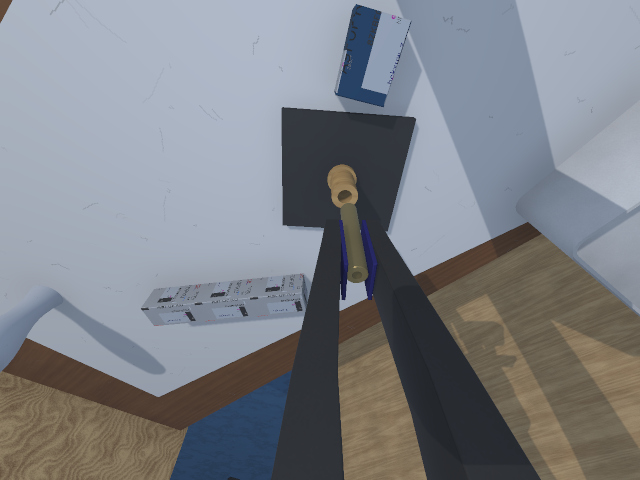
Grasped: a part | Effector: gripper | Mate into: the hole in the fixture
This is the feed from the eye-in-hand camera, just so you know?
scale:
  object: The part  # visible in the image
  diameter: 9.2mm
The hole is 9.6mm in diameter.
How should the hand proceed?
Move the part 0.7 mm left and 3.7 mm away from the camera. Then guide it straight in.

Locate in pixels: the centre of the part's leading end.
(348, 210)

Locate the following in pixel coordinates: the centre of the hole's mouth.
(344, 196)

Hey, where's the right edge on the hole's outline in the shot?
(352, 195)

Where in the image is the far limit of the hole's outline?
(346, 203)

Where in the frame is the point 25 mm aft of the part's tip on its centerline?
(351, 234)

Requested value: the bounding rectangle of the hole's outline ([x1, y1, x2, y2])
[337, 190, 352, 203]

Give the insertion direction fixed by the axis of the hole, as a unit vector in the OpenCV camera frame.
[0.00, -0.57, 0.82]

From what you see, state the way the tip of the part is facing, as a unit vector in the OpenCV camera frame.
[0.02, -0.57, 0.82]

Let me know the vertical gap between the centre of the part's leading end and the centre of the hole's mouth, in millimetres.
25.6

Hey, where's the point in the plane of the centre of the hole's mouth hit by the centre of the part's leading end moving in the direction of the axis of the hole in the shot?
(345, 191)

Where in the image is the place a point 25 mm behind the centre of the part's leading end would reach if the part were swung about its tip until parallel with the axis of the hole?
(352, 234)

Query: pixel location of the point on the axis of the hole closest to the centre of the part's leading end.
(348, 215)

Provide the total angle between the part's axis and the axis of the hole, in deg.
1.4
